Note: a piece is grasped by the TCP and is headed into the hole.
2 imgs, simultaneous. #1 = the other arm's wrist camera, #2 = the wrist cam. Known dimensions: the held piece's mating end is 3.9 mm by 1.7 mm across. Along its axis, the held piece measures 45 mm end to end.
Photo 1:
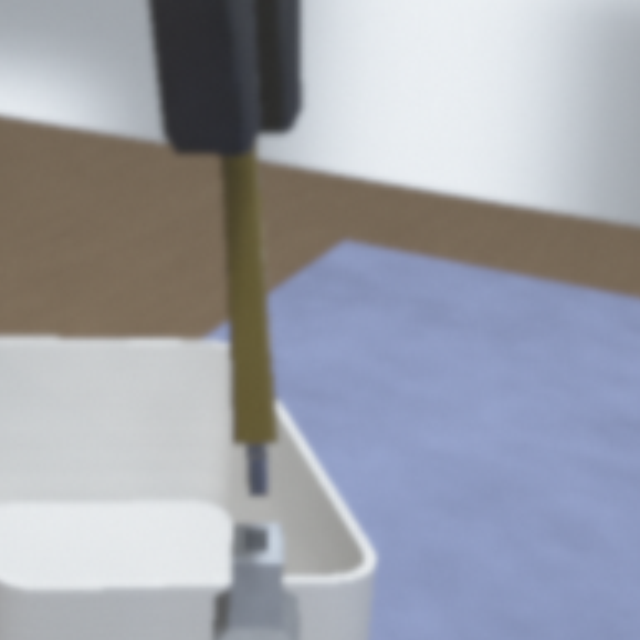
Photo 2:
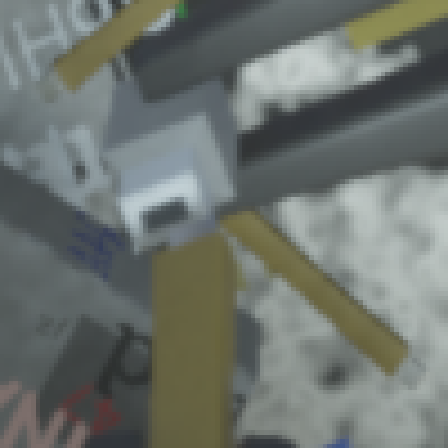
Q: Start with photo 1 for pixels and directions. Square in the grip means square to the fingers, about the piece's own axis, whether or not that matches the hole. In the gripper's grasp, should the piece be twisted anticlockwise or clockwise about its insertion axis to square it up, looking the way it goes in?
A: Clockwise
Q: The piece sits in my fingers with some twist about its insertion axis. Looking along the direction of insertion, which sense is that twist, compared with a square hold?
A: Counterclockwise
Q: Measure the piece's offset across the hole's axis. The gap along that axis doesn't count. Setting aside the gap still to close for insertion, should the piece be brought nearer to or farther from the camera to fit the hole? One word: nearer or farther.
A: farther
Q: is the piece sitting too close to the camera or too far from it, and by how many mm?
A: too close to the camera, 3.0 mm
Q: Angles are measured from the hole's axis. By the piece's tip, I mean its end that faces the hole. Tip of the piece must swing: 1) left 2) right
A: 1
